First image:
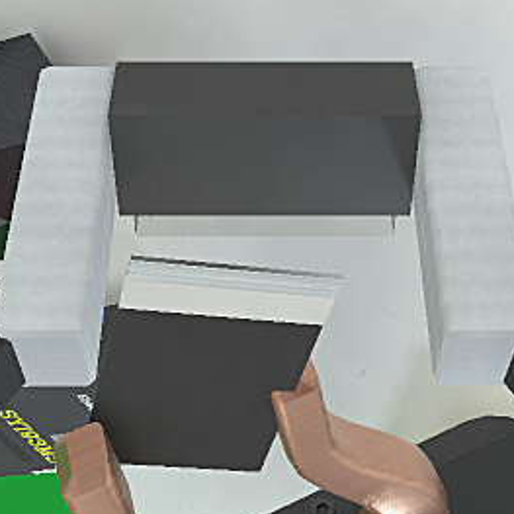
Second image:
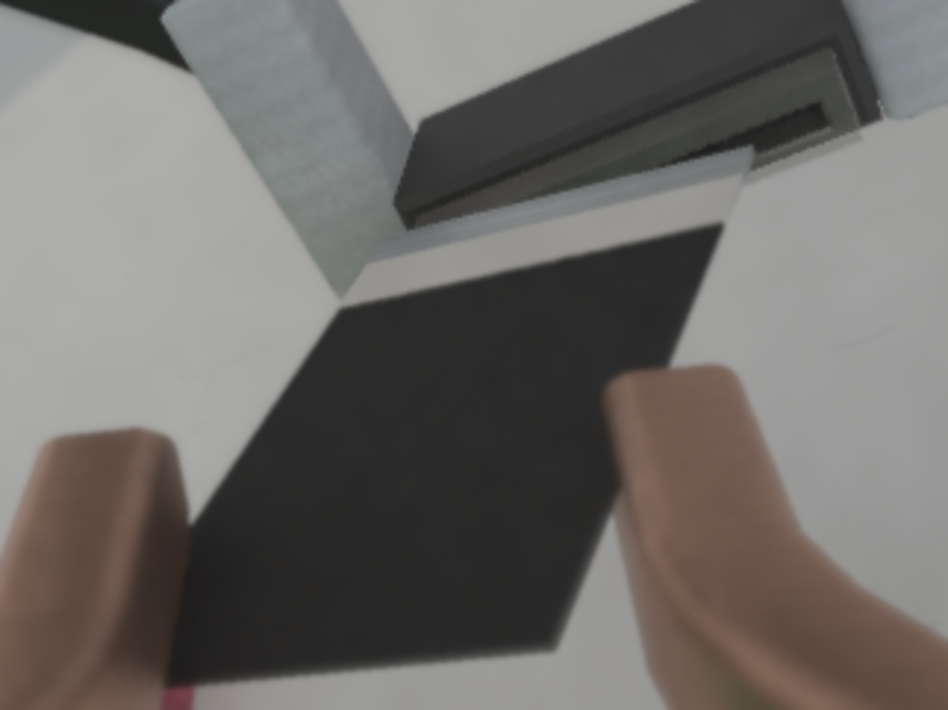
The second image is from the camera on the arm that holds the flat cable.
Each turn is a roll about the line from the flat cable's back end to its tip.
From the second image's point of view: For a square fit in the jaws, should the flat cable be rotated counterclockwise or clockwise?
clockwise
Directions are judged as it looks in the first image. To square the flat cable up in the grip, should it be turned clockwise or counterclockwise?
counterclockwise
